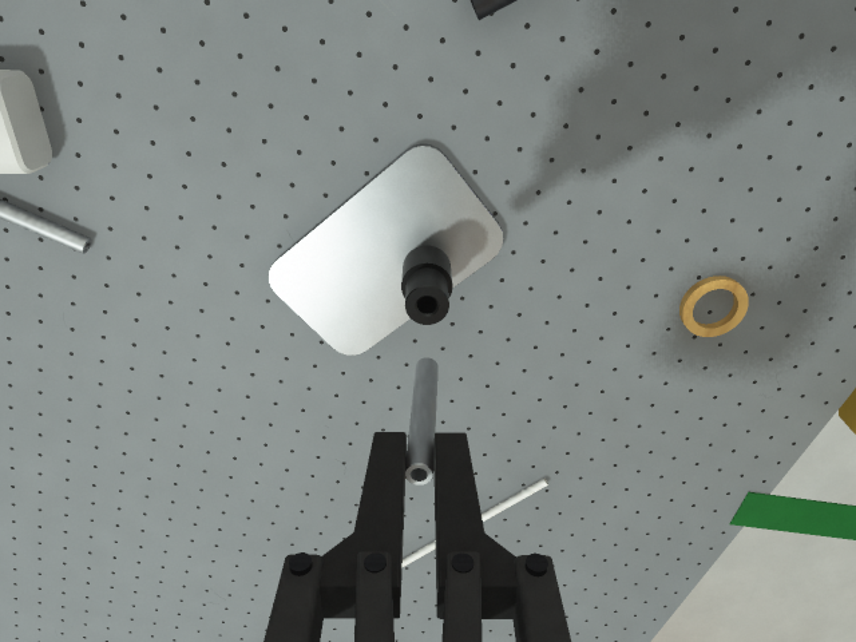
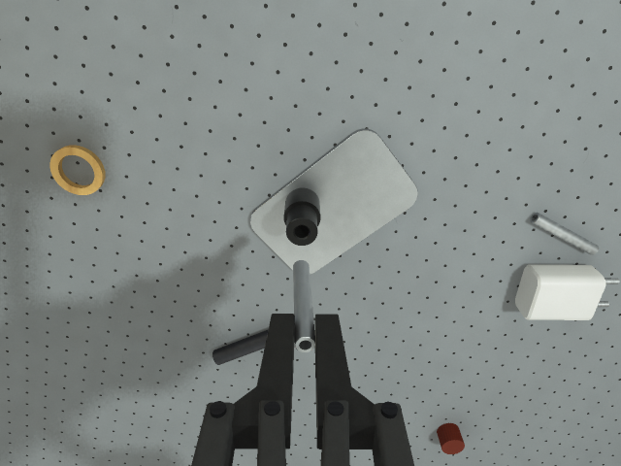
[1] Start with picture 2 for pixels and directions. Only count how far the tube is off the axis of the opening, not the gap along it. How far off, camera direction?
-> 3.0 mm too close to the camera.
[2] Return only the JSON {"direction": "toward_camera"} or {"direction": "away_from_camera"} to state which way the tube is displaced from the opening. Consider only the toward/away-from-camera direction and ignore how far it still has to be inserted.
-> {"direction": "toward_camera"}
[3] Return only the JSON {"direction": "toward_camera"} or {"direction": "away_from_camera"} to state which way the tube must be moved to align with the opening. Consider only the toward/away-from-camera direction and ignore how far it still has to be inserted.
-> {"direction": "away_from_camera"}
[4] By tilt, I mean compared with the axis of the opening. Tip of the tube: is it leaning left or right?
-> Left.
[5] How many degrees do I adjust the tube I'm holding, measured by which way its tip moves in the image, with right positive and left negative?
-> 2.5°
